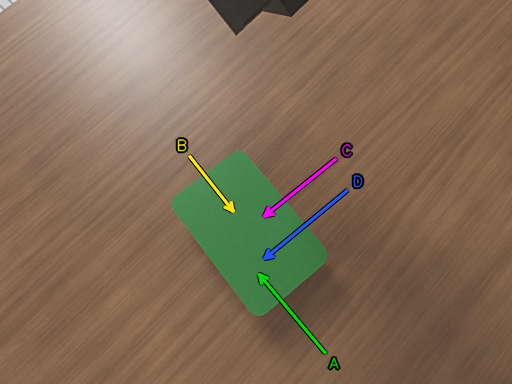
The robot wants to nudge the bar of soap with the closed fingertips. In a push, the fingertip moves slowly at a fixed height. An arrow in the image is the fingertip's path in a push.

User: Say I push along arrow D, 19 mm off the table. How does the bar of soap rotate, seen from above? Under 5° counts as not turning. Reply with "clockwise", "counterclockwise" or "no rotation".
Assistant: clockwise
